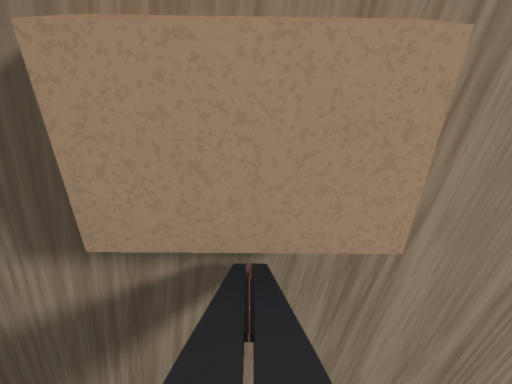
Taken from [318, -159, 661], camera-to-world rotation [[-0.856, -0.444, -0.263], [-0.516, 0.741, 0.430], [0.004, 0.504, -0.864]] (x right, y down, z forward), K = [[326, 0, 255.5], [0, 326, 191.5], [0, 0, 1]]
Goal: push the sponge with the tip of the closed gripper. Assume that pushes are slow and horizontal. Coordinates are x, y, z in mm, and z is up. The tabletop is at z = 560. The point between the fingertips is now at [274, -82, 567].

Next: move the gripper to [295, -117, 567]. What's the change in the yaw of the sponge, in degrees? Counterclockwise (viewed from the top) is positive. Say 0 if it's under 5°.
0

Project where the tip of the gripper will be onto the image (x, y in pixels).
[249, 173]
